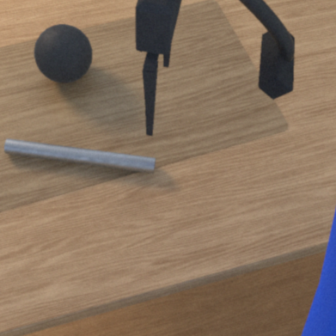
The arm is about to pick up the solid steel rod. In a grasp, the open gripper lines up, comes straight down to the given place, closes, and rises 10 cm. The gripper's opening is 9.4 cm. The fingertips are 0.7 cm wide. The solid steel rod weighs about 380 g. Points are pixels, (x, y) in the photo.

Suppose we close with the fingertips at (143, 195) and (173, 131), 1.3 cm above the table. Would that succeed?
No
